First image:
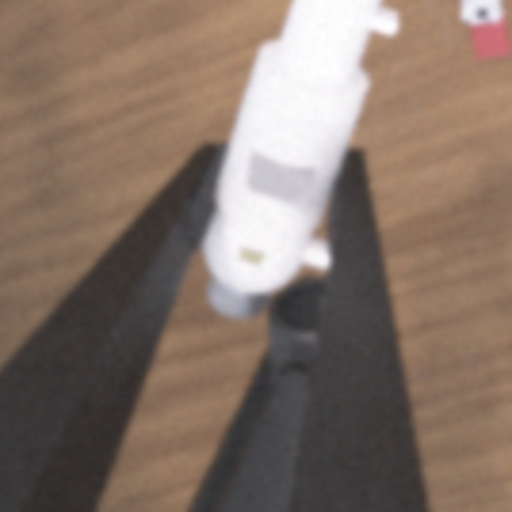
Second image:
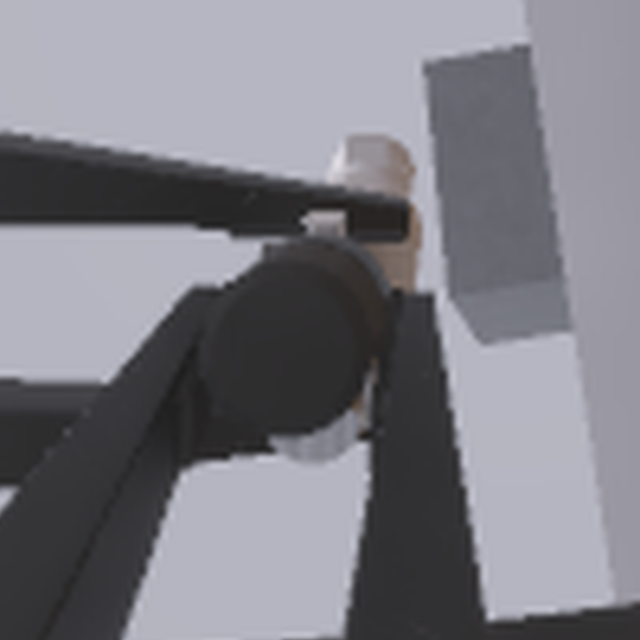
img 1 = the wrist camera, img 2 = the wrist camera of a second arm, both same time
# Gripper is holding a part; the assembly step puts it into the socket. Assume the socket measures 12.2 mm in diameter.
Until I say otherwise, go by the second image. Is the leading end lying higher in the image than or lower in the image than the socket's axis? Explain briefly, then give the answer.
Leading end at [310, 423], socket at [319, 307]
Gap along the axis ≈ 2.4 mm
Pushed straight in, it lands at [307, 429]
Its miss has a component of 122.5 px toward the bottom of the picture
Scale that way ≈ 9.64 px/mm
Offset = 122.5 / 9.64 = 12.7 mm
Final answer: Lower

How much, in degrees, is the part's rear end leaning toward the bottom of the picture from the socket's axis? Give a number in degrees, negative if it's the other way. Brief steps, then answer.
Leading end at [310, 423]
50 mm back along its center line: [363, 215]
If it were straight, that would be at [359, 335]
The difference has a component of 123.3 px toward the top of the picture
At about 7.03 px/mm, that's 123.3 / 7.03 = 17.5 mm
Its rear end leans asin(17.5 / 50) = 20° that way, so its leading end points toward the bottom of the picture
Final answer: -20

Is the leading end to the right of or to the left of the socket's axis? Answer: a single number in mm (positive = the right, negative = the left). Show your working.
Leading end at [310, 423], socket at [319, 307]
Gap along the axis ≈ 2.4 mm
Pushed straight in, it lands at [307, 429]
Its miss has a component of 10.0 px to the left
Scale that way ≈ 9.37 px/mm
Offset = 10.0 / 9.37 = 1.1 mm
Final answer: -1.1
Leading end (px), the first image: [237, 296]
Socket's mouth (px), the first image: [312, 304]
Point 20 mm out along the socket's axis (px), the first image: [305, 200]
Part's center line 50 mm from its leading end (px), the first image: [324, 36]
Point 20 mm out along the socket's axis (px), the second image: [341, 279]
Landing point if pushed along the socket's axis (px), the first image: [238, 308]

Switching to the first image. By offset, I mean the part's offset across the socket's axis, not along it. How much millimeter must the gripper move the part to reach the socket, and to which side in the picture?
12.6 mm to the right
